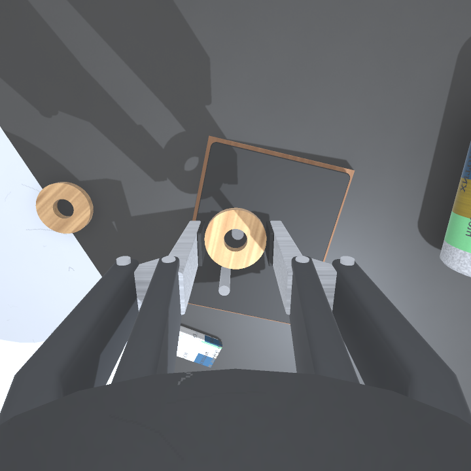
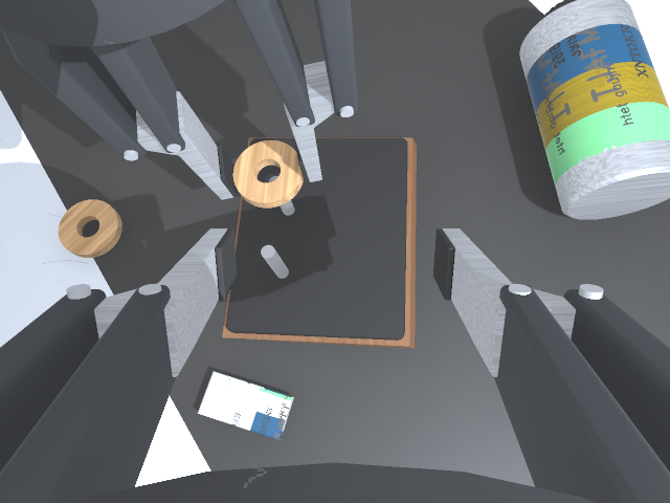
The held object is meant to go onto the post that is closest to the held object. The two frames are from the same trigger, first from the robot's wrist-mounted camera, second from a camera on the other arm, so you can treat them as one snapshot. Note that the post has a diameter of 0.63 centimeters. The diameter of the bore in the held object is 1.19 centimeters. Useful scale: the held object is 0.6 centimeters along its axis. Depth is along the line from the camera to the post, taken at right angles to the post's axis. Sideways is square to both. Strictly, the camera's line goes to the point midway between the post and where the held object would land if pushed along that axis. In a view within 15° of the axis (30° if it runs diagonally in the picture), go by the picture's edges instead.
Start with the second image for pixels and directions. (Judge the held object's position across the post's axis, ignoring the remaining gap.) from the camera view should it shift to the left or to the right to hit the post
to the right
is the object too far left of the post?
yes
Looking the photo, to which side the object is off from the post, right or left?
Left
